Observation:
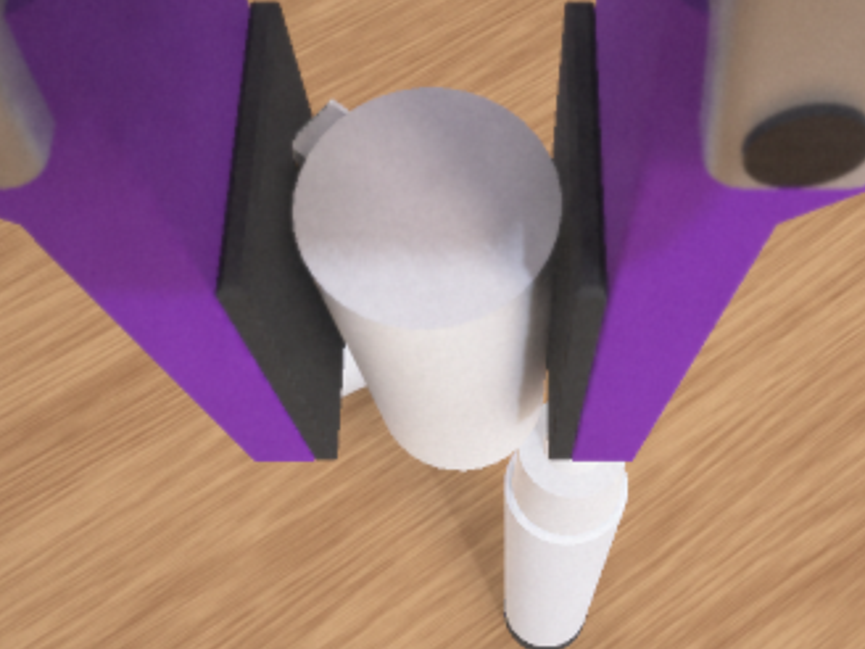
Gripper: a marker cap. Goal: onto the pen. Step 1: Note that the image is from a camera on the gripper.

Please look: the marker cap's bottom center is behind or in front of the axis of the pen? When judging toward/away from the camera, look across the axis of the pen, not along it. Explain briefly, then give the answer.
Bottom at (461, 390), pen at (577, 417)
Gap along the axis ≈ 8.5 mm
Pushed straight on, it lands at (464, 422)
Its miss has a component of 8.6 px toward the viewer
Scale that way ≈ 8.25 px/mm
Offset = 8.6 / 8.25 = 1.0 mm
Answer: in front
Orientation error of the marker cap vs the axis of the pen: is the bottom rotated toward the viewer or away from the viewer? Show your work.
Bottom at (461, 390)
30 mm back along its center line: (440, 274)
If it were straight, that would be at (445, 225)
The difference has a component of 46.9 px toward the viewer
At about 11.27 px/mm, that's 46.9 / 11.27 = 4.2 mm
Its rear end leans asin(4.2 / 30) = 8° that way, so its bottom points away from the viewer
Answer: away
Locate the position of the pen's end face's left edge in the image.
(558, 416)
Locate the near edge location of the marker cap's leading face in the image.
(456, 470)
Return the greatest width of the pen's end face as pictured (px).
39 px
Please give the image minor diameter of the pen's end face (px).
35 px
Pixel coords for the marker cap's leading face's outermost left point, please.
(379, 387)
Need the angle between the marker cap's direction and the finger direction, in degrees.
4°
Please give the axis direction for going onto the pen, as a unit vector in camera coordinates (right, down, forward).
[0.00, 0.44, 0.90]
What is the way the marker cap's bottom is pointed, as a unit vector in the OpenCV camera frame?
[0.01, 0.31, 0.95]
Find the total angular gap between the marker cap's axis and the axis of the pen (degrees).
8°
